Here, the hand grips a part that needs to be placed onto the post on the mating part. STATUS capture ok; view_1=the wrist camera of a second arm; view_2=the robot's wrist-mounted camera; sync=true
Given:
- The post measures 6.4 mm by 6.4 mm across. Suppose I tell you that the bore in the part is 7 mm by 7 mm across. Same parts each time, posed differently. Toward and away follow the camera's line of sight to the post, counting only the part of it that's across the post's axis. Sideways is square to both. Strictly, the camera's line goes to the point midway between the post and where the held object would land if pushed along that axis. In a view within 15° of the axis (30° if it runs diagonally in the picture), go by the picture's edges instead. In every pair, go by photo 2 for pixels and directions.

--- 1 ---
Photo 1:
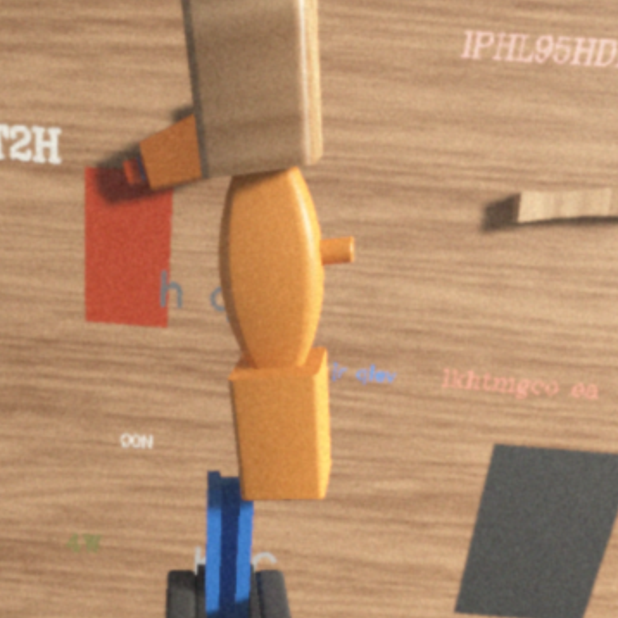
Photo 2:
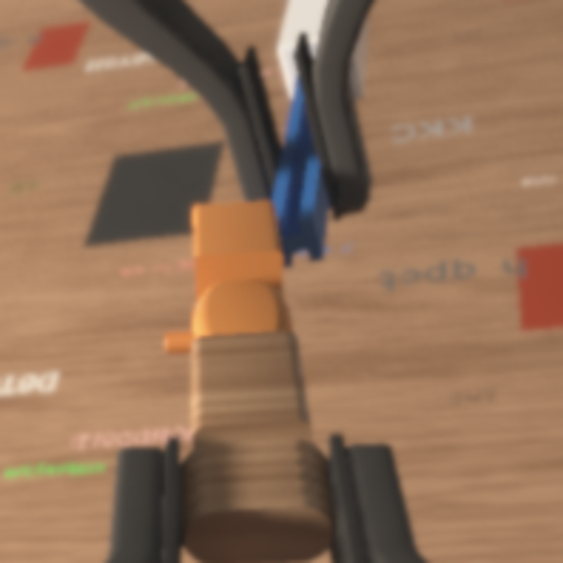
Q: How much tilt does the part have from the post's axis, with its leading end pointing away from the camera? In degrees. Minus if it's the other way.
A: 4

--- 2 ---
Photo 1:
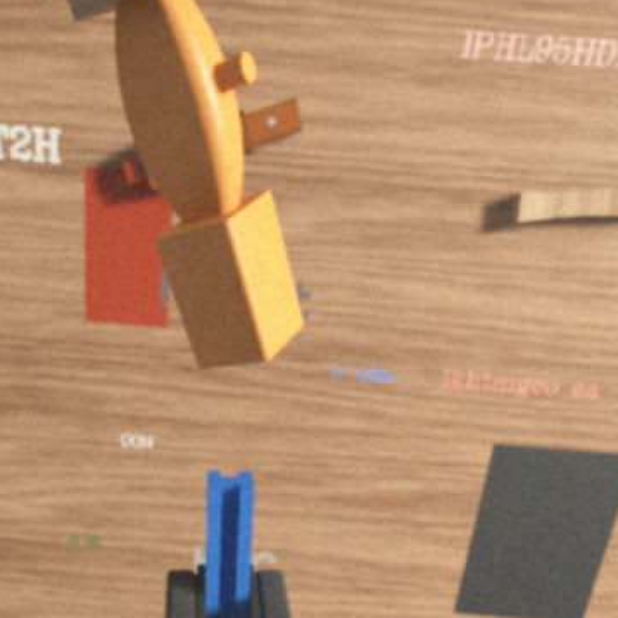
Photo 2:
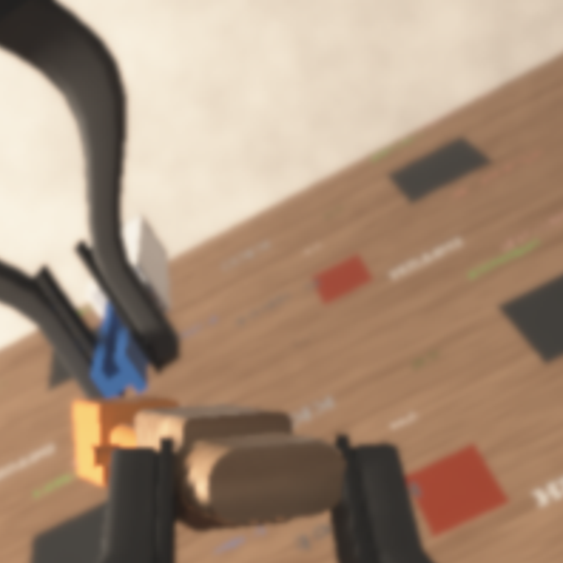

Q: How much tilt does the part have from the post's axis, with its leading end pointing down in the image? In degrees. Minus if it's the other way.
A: 12

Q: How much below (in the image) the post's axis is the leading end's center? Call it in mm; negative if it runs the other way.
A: 3.3

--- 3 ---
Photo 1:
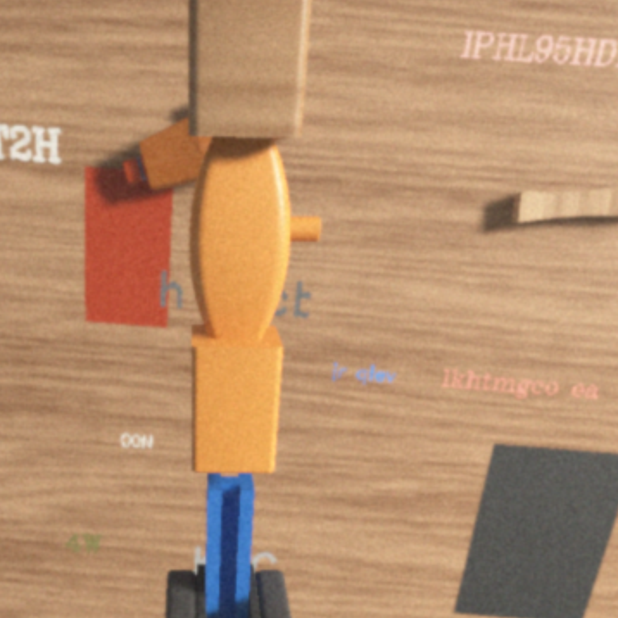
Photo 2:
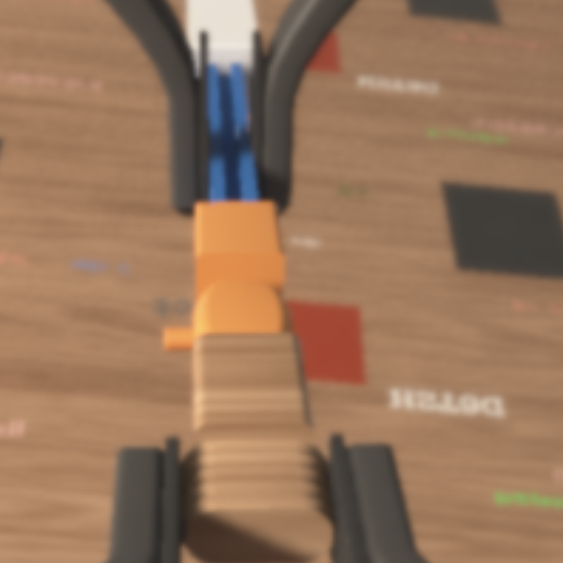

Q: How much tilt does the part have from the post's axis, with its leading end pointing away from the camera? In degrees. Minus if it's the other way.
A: 0

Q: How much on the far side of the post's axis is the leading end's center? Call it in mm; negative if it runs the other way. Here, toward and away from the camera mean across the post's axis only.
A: 0.0

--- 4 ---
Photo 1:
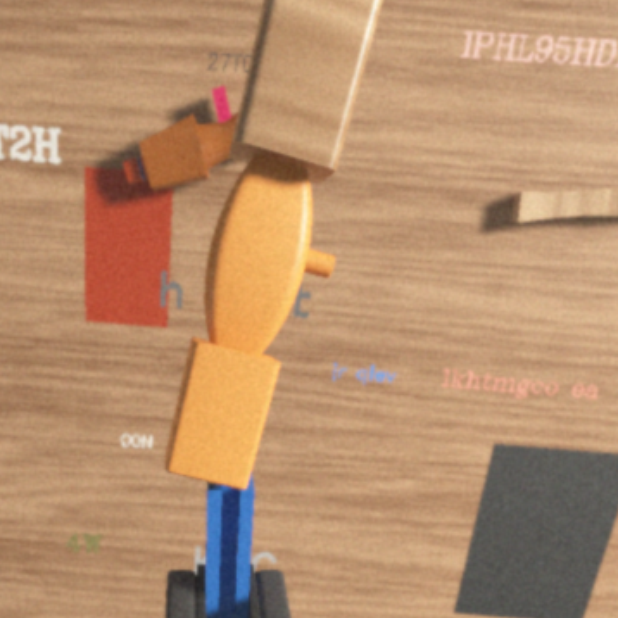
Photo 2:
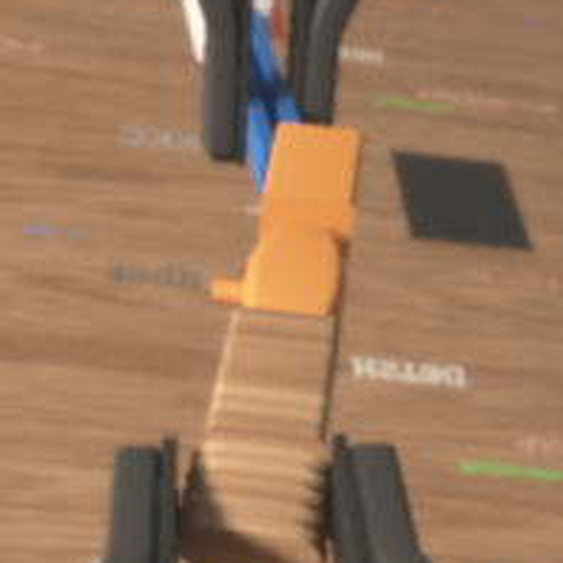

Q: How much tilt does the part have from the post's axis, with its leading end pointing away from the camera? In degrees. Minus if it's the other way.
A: -5

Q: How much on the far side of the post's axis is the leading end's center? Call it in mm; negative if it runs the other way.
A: -0.8

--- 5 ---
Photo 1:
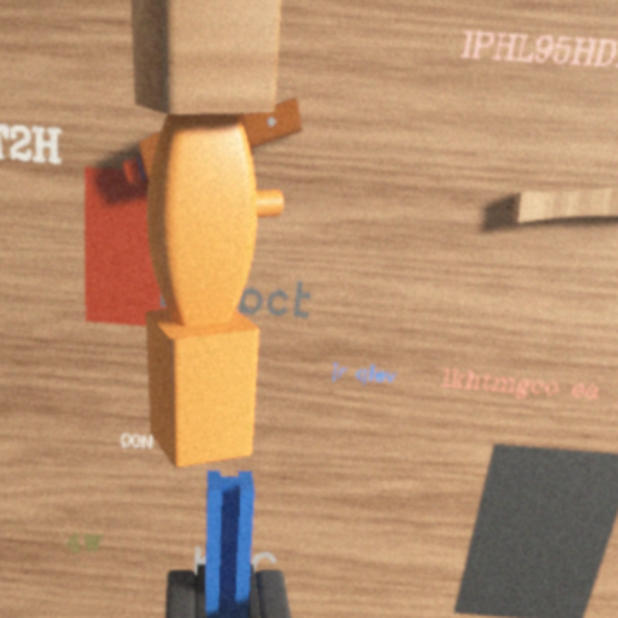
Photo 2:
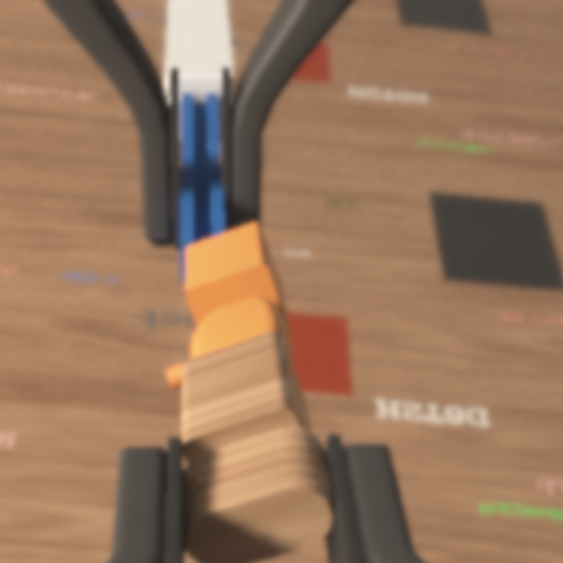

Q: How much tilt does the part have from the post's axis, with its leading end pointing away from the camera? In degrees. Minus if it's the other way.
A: 4

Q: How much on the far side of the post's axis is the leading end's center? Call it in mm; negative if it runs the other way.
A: -1.5

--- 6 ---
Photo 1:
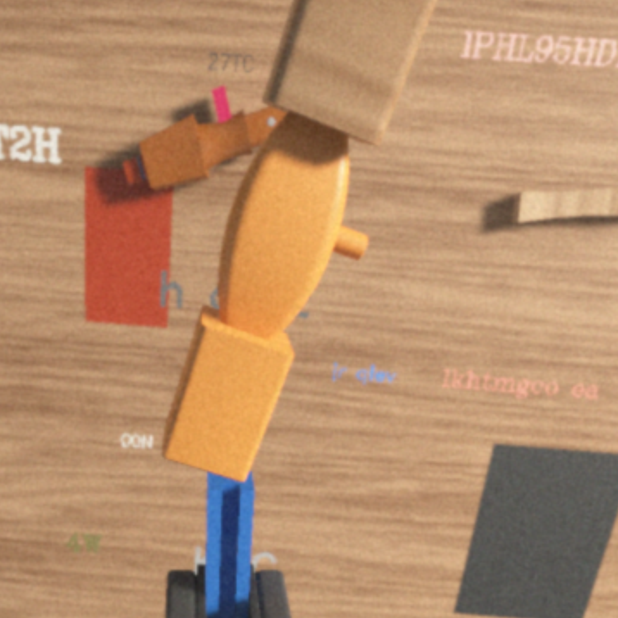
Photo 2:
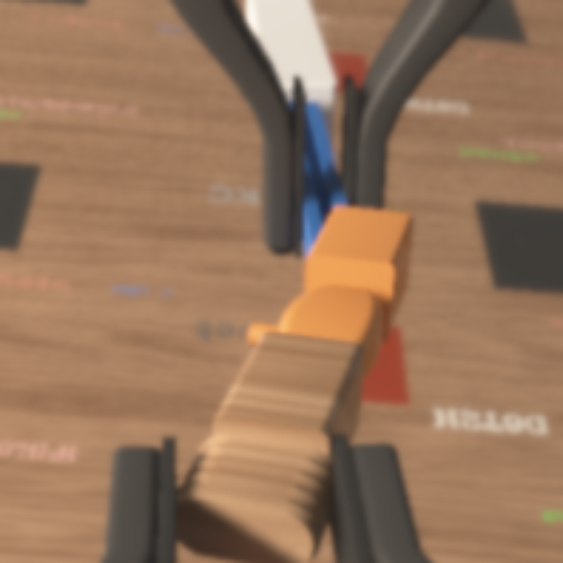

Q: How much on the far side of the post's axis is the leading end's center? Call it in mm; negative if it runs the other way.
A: -4.7
